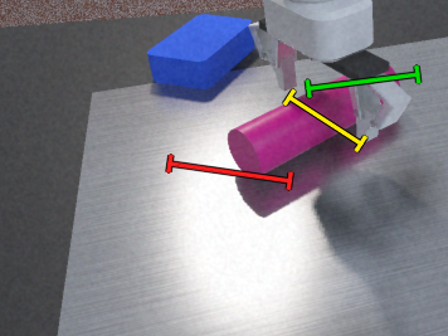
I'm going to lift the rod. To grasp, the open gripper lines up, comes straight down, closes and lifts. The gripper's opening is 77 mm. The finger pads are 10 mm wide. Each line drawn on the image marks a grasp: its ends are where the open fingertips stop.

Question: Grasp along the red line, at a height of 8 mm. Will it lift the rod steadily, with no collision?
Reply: No
